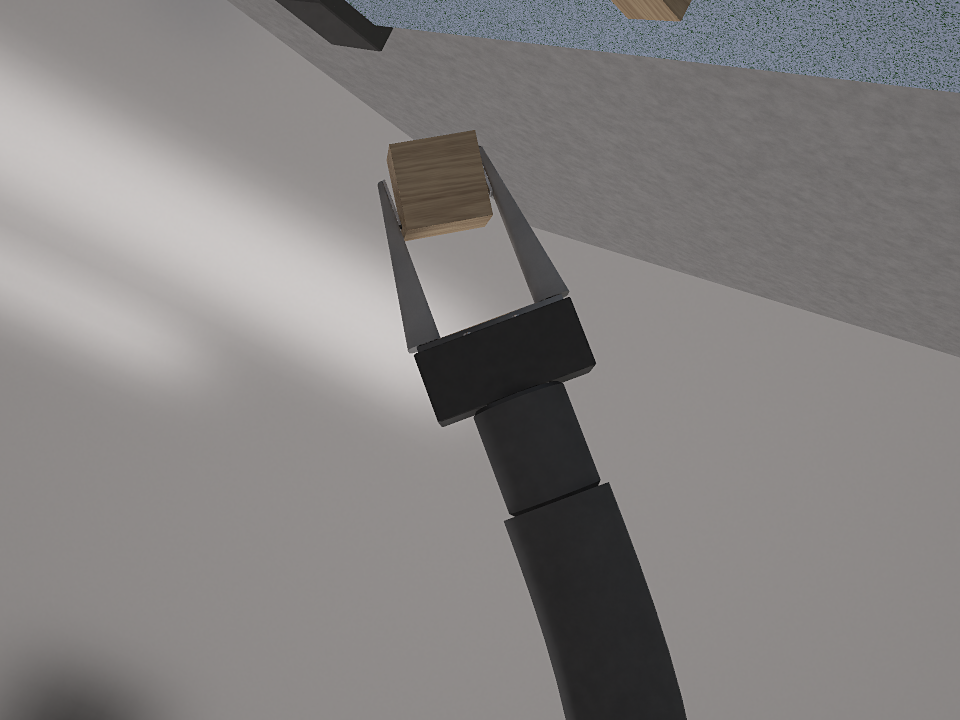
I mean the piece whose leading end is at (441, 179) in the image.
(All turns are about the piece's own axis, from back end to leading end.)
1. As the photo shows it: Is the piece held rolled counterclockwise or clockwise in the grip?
clockwise
